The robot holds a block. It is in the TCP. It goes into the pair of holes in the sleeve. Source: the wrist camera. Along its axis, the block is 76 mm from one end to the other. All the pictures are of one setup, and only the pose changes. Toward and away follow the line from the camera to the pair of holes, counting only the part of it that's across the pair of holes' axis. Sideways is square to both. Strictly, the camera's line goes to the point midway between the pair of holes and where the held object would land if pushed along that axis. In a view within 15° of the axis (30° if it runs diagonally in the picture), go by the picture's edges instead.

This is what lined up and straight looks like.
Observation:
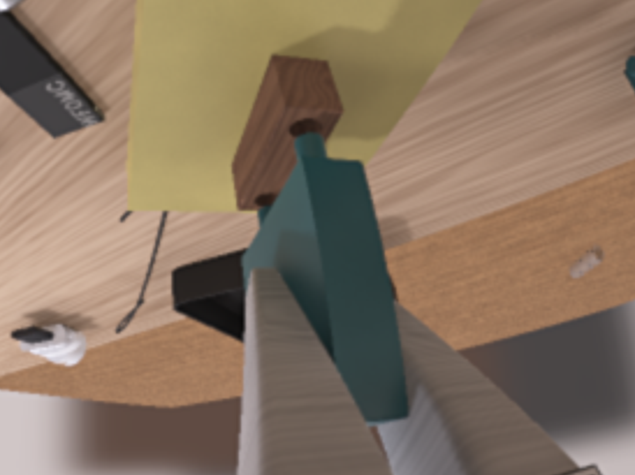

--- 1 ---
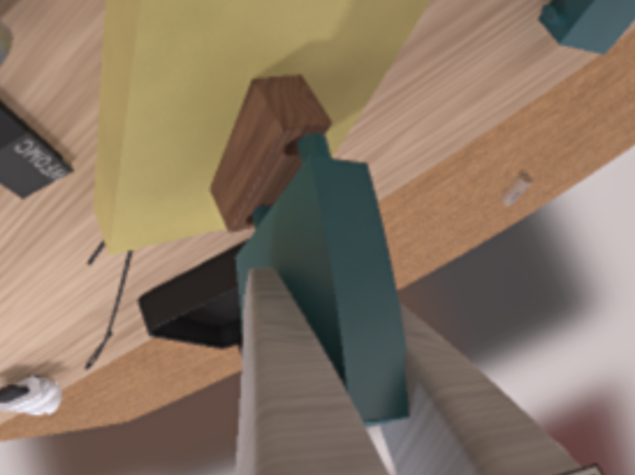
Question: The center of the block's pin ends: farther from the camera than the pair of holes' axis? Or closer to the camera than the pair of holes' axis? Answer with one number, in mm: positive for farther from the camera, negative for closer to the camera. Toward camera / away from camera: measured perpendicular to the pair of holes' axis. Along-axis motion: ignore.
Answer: -5
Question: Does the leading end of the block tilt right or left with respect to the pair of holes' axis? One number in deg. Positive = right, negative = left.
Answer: 15
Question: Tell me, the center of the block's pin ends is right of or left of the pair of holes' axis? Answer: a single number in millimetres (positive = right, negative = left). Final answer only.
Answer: 4
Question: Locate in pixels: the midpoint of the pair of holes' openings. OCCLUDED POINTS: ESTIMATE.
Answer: (275, 184)

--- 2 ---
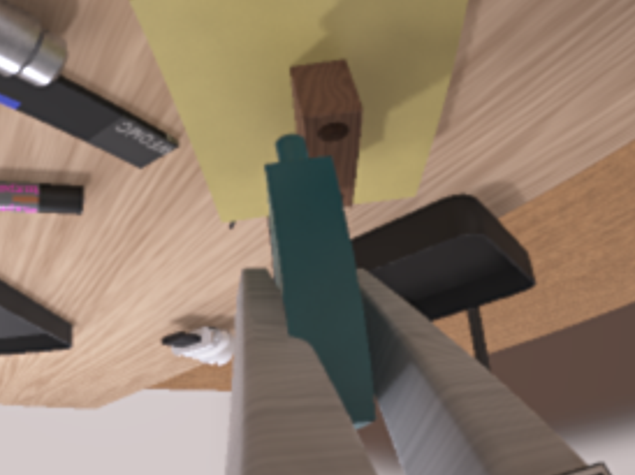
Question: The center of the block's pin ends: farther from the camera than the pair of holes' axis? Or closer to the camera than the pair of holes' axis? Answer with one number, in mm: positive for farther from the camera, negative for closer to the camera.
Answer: -7
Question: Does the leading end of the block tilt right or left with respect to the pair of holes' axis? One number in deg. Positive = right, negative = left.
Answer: 0
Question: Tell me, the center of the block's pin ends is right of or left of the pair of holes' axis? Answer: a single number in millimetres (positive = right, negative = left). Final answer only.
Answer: -14
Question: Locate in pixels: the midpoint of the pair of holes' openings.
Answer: (332, 169)

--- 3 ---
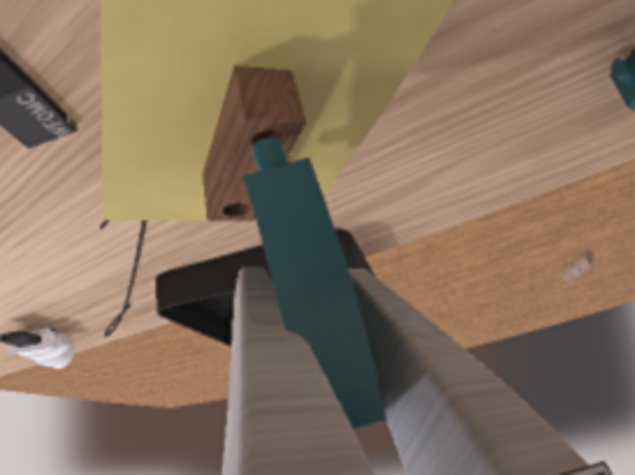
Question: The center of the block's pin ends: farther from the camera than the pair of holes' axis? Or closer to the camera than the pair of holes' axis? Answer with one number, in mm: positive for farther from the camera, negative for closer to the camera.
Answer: -1
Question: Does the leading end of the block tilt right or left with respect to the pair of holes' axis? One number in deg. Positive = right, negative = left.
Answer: -8
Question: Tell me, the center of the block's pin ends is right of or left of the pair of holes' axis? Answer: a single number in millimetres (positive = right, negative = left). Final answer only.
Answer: 7
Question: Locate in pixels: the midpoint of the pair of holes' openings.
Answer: (250, 178)

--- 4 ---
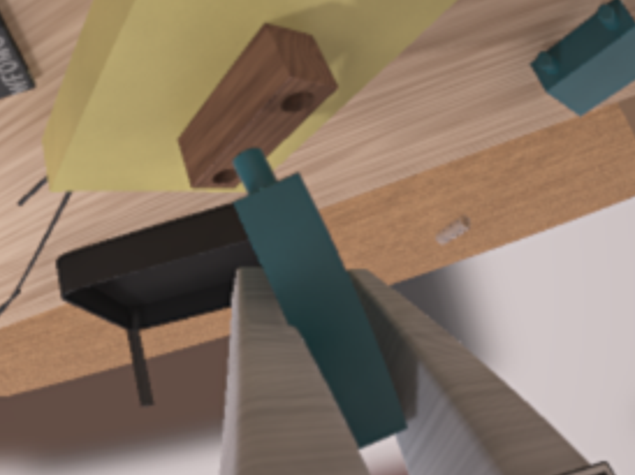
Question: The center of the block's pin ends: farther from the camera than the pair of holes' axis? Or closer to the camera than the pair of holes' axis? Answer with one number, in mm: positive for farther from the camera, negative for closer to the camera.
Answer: 3
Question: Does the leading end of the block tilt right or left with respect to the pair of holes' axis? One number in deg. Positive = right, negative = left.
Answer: -8
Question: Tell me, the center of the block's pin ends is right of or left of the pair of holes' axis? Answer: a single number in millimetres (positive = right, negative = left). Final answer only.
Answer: -5
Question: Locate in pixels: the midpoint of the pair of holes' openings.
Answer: (258, 142)

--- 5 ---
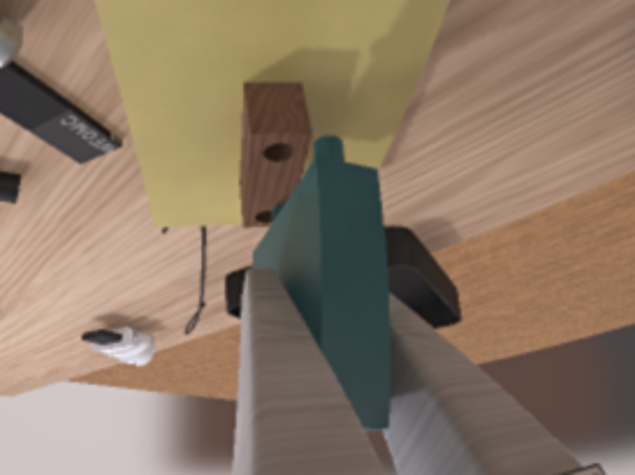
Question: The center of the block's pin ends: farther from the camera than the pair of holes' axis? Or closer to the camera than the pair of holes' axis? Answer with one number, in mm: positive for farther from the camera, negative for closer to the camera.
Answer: -6
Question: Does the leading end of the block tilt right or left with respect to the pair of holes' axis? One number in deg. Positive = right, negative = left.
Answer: 5
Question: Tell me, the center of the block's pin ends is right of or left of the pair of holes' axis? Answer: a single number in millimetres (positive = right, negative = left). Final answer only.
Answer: 10
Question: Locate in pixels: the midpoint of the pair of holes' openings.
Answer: (273, 188)

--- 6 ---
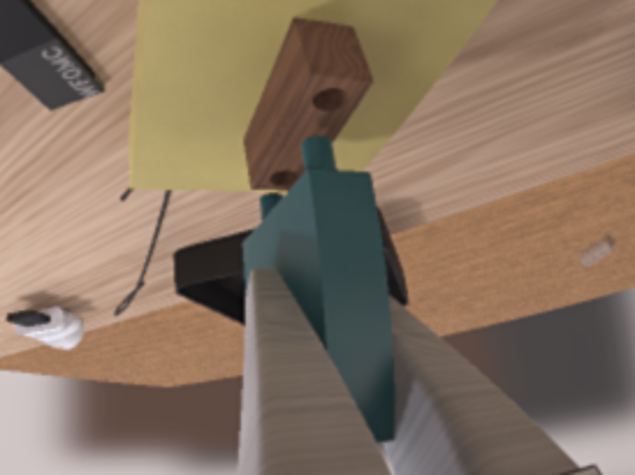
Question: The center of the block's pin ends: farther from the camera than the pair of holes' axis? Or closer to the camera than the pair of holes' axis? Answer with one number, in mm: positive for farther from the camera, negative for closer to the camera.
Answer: 10
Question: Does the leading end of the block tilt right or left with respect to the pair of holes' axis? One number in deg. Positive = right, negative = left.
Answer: 2
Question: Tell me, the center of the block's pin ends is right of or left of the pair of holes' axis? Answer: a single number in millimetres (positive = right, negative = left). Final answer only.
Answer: -6
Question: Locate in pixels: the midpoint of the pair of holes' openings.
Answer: (304, 143)

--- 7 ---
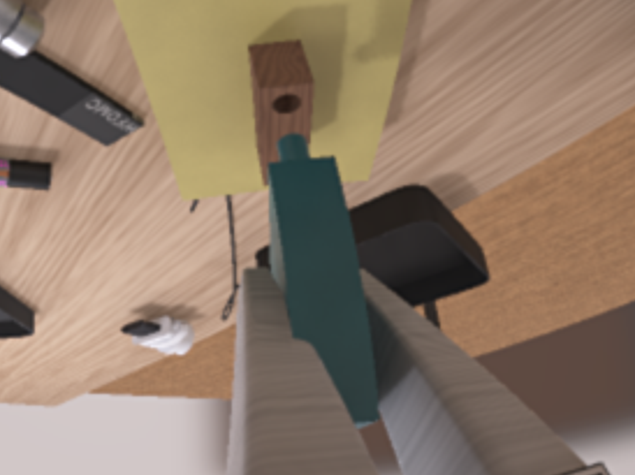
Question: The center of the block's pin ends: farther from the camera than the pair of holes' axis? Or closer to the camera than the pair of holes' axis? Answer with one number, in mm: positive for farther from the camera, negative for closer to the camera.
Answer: -12
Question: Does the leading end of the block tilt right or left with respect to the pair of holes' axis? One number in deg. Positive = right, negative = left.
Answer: 0
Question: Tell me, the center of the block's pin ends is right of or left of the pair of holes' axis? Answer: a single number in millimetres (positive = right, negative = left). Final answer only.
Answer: -1
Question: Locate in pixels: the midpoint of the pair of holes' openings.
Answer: (286, 141)
